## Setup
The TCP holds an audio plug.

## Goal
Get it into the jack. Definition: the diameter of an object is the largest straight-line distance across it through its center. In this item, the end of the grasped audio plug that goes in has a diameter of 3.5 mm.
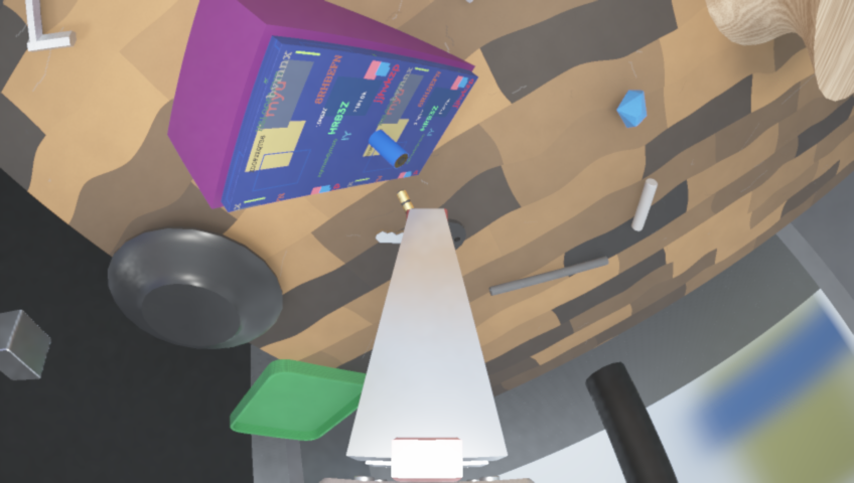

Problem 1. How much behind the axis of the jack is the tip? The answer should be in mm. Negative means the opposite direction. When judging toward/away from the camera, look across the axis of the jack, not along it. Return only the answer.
-4
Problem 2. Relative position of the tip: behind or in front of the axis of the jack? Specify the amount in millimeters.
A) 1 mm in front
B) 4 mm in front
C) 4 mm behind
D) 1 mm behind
B
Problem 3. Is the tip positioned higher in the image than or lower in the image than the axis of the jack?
lower
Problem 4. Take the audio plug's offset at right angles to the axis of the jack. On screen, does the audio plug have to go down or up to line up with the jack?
Up
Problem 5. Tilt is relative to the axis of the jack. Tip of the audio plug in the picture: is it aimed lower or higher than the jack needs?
higher
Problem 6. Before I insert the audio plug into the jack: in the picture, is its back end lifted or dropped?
Dropped
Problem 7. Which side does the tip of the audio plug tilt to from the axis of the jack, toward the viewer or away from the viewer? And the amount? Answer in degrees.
Hard to tell from this view: probably between 32° toward and 3° toward. A closer look or another angle would help.
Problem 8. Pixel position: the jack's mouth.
(401, 160)
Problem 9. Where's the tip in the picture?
(400, 191)
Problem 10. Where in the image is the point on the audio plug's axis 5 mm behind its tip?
(406, 203)
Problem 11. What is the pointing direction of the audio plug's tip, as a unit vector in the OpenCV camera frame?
[-0.44, -0.90, 0.09]
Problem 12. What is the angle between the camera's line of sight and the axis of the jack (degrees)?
63°
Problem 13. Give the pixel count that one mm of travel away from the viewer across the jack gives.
1.2
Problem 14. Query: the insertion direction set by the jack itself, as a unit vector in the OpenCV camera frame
[-0.67, -0.68, 0.29]
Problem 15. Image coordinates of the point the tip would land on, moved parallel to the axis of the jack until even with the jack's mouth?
(382, 173)
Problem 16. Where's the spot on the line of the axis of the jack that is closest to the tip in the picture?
(419, 177)
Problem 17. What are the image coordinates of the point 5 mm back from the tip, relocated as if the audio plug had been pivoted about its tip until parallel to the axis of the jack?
(409, 200)
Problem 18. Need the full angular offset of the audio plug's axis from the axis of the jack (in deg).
22°
